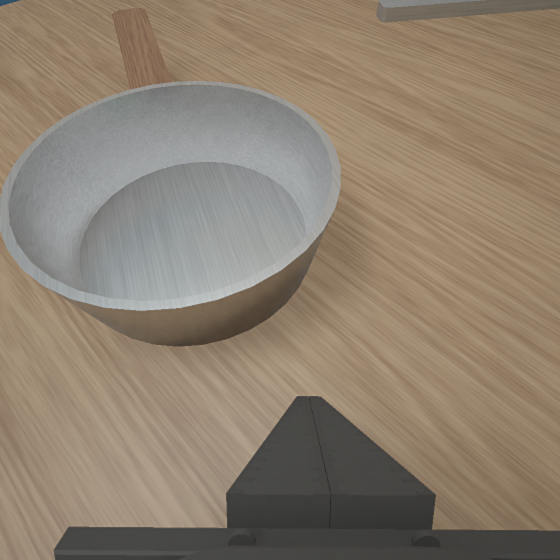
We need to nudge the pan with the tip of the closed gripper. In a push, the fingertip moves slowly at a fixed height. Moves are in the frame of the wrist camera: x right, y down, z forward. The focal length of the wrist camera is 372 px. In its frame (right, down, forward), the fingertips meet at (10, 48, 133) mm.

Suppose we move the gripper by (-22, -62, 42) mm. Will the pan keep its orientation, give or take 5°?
No
